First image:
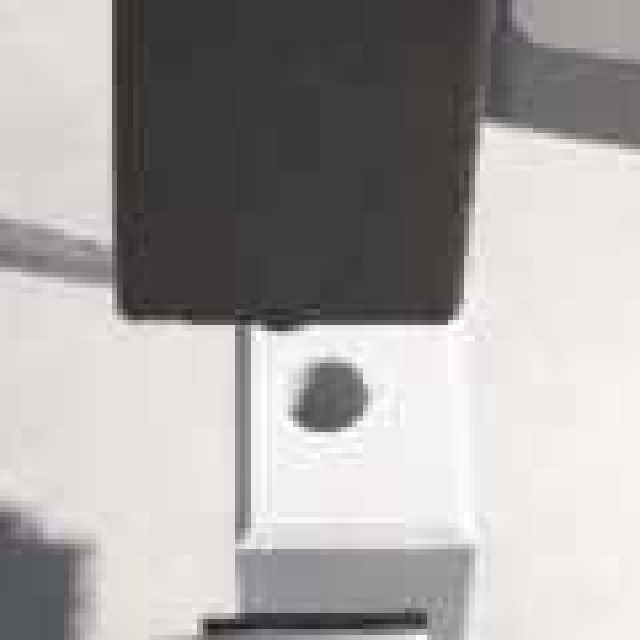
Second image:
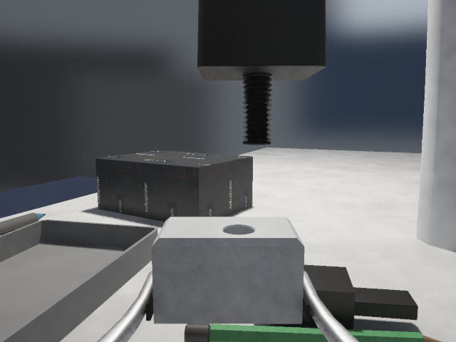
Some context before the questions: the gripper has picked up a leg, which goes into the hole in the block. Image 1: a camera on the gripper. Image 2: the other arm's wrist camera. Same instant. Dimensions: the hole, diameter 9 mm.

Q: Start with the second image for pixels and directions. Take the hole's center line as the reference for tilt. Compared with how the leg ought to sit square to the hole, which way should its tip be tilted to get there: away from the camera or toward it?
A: Away from the camera

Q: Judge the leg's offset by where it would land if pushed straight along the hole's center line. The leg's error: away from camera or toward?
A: Toward the camera.

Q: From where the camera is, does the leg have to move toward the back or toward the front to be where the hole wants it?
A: back

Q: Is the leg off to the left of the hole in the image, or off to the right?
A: It's off to the right.
